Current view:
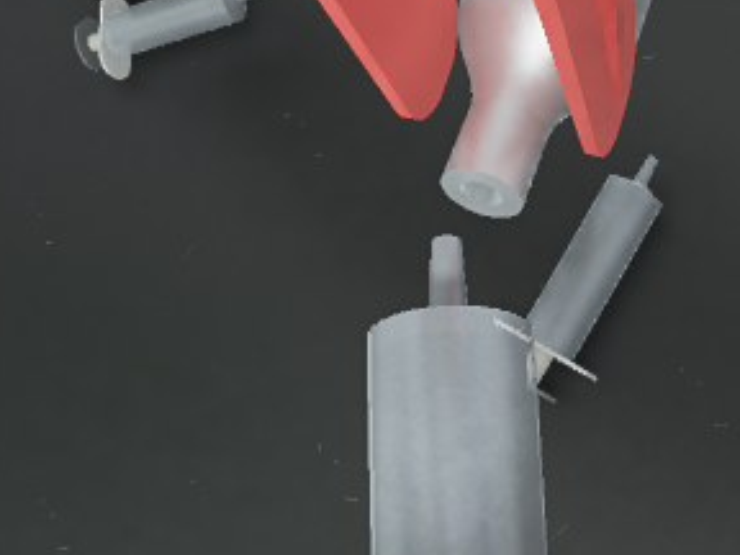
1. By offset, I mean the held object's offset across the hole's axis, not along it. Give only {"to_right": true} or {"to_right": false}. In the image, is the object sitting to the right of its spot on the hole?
{"to_right": false}
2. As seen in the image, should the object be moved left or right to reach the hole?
Right
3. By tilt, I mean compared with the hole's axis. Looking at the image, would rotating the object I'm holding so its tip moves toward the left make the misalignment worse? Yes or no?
Yes
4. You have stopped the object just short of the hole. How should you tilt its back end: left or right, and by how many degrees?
Left, 21.4°
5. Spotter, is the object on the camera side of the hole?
No
